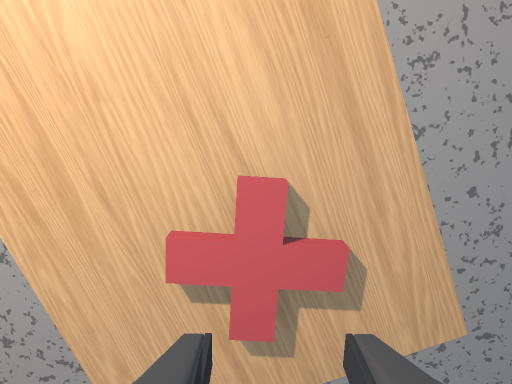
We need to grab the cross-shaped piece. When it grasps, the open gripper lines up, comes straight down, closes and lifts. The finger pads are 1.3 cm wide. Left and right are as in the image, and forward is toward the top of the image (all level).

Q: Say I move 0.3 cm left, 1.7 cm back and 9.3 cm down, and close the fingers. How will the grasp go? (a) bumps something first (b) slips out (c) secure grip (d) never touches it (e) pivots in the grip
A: a

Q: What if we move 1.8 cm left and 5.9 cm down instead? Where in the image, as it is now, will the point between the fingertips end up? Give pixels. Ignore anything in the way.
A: [232, 266]
